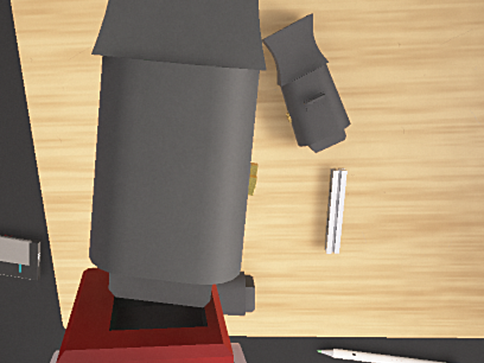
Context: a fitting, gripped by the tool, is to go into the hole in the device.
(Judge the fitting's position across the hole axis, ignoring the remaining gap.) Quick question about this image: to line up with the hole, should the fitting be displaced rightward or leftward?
It should be displaced leftward.

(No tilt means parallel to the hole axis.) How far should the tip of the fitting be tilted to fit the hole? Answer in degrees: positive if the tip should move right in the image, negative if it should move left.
+6°

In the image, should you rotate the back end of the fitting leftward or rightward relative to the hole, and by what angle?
Leftward, 6°

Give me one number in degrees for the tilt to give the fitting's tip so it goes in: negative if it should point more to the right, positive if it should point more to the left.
-6°

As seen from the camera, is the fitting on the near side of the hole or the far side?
near

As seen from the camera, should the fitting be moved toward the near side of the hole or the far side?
far

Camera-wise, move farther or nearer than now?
Farther

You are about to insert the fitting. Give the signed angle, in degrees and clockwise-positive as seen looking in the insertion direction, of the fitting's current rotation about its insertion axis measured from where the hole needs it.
+8°
